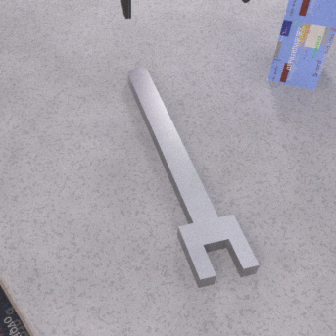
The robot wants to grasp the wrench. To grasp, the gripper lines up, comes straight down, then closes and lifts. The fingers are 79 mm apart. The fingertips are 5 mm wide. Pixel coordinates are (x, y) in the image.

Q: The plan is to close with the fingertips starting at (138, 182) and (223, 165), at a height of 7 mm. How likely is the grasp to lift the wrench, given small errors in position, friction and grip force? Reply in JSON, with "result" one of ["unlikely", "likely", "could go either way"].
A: {"result": "likely"}
